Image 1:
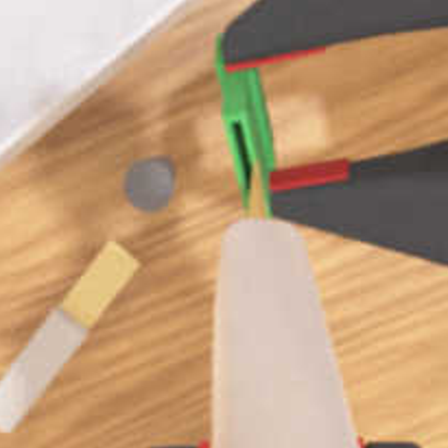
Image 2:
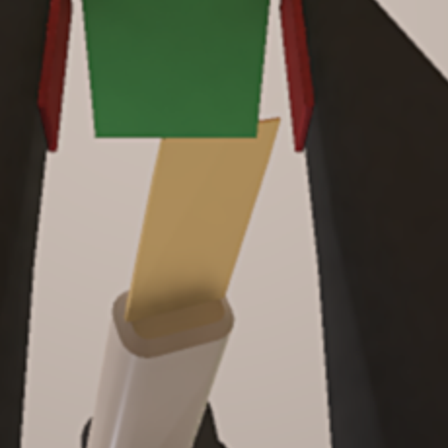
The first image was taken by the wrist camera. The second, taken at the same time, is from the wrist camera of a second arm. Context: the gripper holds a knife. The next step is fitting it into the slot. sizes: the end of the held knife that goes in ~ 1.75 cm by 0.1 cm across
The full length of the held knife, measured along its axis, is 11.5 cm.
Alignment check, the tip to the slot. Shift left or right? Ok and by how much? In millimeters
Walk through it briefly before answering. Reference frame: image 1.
Tip at [250, 206], slot at [247, 170]
Gap along the axis ≈ 1.6 mm
Pushed straight in, it lands at [250, 203]
Its miss has a component of 2.1 px right
Scale that way ≈ 5.29 px/mm
Offset = 2.1 / 5.29 = 0.4 mm
Answer: left, 0.4 mm

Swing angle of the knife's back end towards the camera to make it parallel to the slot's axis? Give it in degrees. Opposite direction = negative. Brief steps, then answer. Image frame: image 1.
Tip at [250, 206]
50 mm back along its center line: [260, 300]
If it were straight, that would be at [253, 350]
The difference has a component of 47.1 px closer to the camera
At about 5.9 px/mm, that's 47.1 / 5.9 = 8.0 mm
Its back end leans asin(8.0 / 50) = 9° that way, so its tip points farther from the camera
Answer: -9

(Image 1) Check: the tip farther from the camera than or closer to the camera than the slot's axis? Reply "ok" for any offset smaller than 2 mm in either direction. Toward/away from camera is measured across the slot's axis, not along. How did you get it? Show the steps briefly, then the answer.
Image 1: tip at [250, 206], slot at [247, 170]
Image 2: tip at [222, 127], slot at [175, 125]
Let g be the gap along the axis, d the offset away from image 1's camera, and s the offset to the right in image 1
s ≈ 0.4 mm
In image 1 it looks 6.4 mm out along the axis: 0.38 g + 0.93 d = 6.4
In image 2 it looks 0.3 mm out along the axis: 0.67 g - 0.16 d + 0.73 s = 0.3
Solving: g = 1.5 mm, d = 6.3 mm
Answer: farther

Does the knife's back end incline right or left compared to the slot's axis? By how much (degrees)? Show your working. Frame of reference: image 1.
Tip at [250, 206]
50 mm back along its center line: [260, 300]
If it were straight, that would be at [253, 350]
The difference has a component of 8.3 px right
At about 6.78 px/mm, that's 8.3 / 6.78 = 1.2 mm
Its back end leans asin(1.2 / 50) = 1° that way, so its tip points left
Answer: right, 1°

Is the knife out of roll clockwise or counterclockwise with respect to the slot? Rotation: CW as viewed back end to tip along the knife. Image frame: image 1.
clockwise

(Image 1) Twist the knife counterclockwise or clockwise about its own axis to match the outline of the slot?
counterclockwise

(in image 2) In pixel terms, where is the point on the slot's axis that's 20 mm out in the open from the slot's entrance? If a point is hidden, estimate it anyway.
[175, 216]

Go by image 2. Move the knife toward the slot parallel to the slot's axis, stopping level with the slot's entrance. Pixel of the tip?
[223, 119]

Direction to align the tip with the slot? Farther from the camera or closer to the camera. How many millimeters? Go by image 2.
closer, 1.2 mm

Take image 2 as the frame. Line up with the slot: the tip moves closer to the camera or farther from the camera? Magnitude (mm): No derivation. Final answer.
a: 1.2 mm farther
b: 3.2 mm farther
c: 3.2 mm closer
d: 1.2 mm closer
d
